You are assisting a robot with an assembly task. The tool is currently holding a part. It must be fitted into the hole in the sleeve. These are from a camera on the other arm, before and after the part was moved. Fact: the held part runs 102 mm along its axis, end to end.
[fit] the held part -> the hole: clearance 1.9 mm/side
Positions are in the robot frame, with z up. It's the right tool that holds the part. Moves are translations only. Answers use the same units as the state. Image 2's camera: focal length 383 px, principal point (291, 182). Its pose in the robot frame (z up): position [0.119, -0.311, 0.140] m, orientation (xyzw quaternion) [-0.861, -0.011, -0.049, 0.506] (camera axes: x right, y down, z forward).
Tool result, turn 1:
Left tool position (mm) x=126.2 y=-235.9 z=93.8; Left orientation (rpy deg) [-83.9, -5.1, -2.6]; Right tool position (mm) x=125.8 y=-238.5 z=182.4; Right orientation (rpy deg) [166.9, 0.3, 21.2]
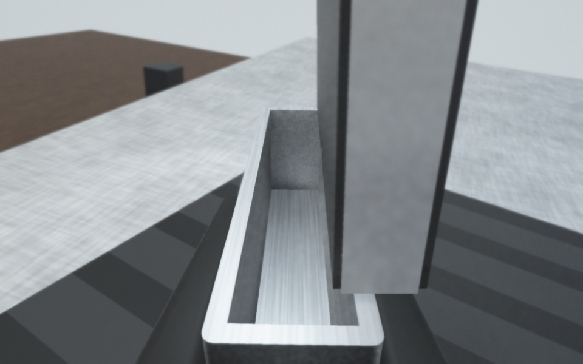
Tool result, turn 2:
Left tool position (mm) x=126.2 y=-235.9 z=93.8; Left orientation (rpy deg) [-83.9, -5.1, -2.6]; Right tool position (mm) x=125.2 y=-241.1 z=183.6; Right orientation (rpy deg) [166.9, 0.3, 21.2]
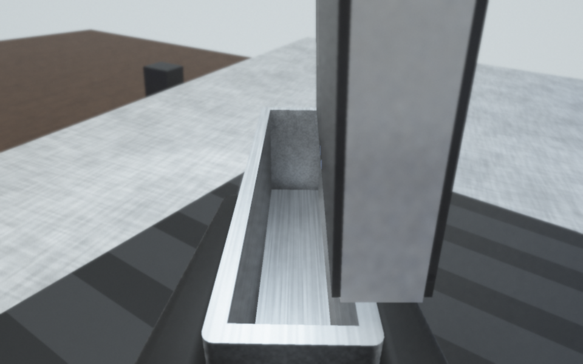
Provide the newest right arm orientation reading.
[166.9, 0.3, 21.2]
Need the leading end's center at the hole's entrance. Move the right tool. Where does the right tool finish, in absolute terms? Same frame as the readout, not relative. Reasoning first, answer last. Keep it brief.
Now at x=125.2 y=-241.1 z=183.6
Move by x=-10.5 y=0.8 z=-2.8
x: 125.2 - 10.5 = 114.7
y: -241.1 + 0.8 = -240.3
z: 183.6 - 2.8 = 180.8
Answer: x=114.7 y=-240.3 z=180.8
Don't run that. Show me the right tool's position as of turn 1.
x=125.8 y=-238.5 z=182.4
